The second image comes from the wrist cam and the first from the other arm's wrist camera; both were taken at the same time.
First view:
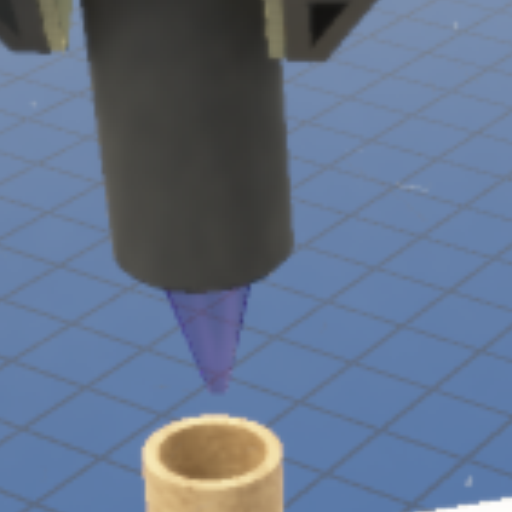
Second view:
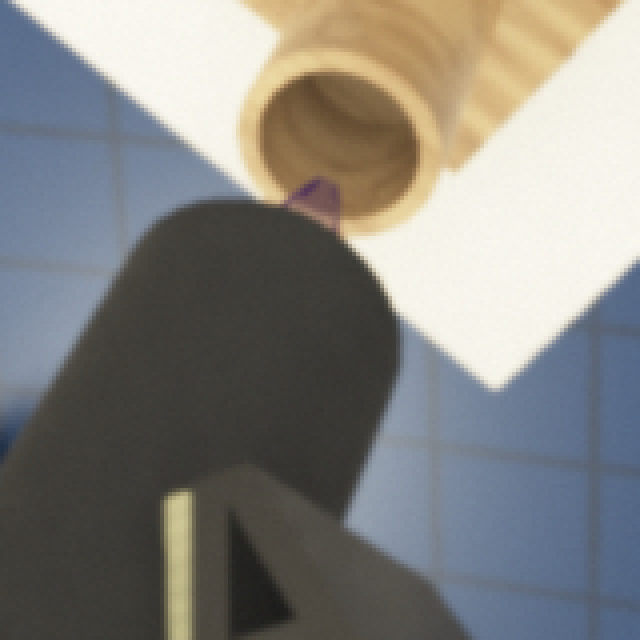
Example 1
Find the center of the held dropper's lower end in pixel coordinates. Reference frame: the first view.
(217, 388)
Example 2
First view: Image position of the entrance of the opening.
(212, 451)
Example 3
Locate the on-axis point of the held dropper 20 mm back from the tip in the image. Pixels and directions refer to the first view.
(202, 229)
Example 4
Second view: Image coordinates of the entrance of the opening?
(337, 145)
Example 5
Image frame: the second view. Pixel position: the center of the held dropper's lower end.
(323, 191)
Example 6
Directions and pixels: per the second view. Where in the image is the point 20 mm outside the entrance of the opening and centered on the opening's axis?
(276, 274)
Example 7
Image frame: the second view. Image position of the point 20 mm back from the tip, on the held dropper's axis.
(250, 341)
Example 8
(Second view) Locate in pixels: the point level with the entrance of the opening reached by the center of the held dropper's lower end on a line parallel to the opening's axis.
(347, 140)
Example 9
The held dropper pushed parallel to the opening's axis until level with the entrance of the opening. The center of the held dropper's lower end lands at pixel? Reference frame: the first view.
(220, 451)
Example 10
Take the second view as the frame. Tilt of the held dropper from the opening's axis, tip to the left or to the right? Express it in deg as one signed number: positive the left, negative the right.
-1
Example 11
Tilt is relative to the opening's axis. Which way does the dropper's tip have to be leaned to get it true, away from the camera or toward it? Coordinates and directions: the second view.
Away
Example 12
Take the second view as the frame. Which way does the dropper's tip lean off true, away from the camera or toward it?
Toward
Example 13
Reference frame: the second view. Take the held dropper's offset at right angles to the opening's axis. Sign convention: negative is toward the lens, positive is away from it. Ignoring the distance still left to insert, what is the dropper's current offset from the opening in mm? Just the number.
-1
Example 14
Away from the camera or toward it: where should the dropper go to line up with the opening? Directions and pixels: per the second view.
Away from it
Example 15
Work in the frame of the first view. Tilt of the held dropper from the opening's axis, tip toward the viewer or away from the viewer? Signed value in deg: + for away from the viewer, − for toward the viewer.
1
